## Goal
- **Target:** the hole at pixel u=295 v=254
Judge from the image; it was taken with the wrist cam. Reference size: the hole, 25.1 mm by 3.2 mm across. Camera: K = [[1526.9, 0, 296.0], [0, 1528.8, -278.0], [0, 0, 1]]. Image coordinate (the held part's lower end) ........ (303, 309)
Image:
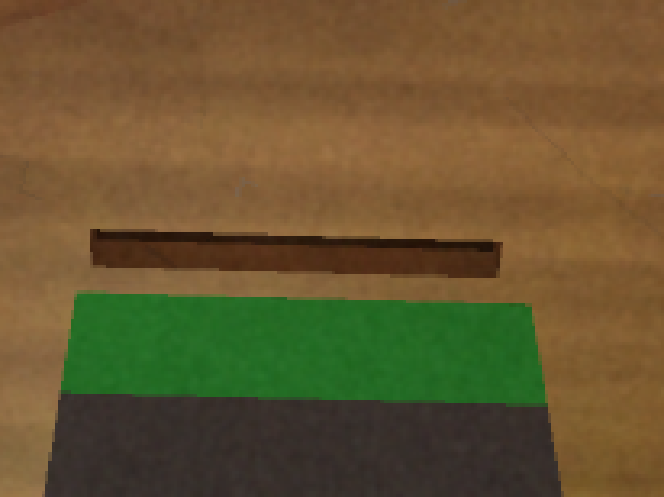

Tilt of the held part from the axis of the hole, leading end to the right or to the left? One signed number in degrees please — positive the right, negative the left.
0

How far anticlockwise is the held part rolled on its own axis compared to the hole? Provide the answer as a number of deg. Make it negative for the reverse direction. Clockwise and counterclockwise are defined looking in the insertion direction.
0

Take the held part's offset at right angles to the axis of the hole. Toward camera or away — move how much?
7.2 mm away from the camera.

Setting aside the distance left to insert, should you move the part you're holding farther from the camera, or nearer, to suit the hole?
Farther
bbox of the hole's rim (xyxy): [90, 229, 502, 278]
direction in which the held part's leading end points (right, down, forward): [0.00, -0.48, 0.88]
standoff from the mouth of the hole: 10.2 mm
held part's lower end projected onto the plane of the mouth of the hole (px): (303, 167)
